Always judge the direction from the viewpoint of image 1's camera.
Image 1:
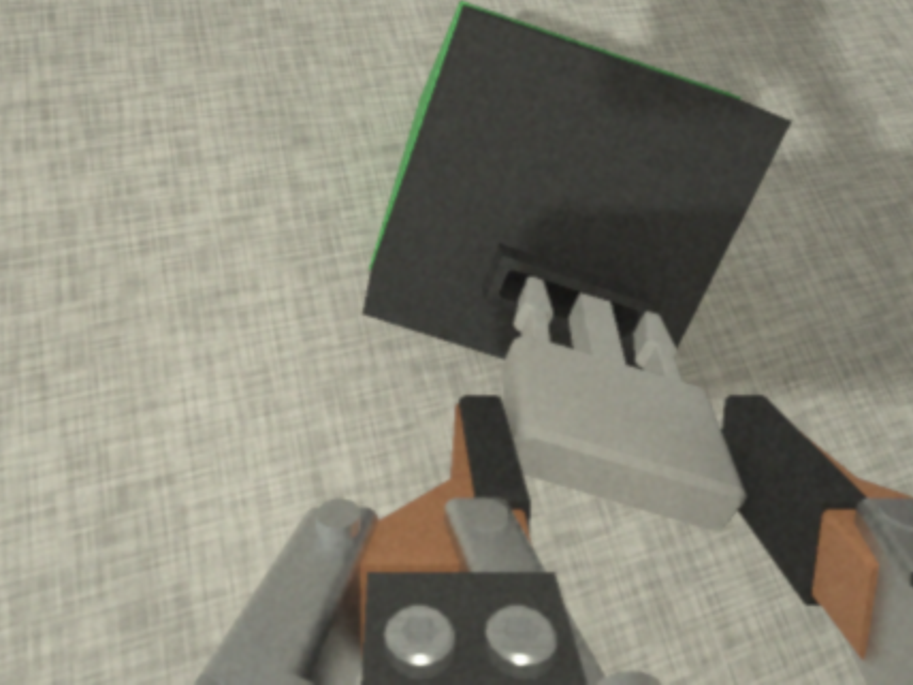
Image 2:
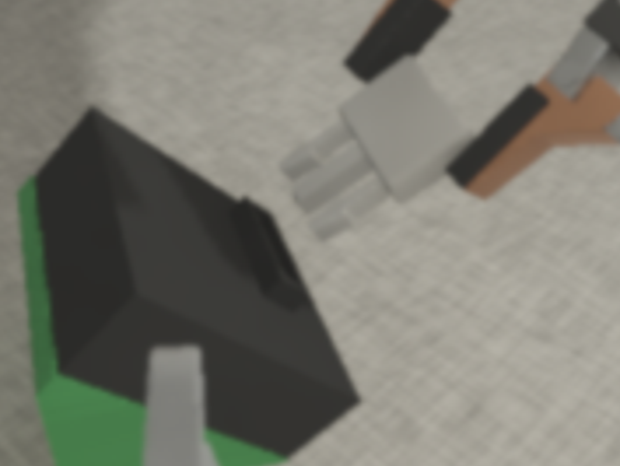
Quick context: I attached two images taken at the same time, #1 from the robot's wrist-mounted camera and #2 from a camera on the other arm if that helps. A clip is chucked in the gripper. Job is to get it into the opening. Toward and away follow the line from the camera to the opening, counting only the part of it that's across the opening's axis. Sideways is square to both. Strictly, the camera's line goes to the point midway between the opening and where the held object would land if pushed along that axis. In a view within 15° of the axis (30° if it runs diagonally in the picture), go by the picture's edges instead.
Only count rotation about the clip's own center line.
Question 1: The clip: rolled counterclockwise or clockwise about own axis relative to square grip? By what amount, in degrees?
15° clockwise
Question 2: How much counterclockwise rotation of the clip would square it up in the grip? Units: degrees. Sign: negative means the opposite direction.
15
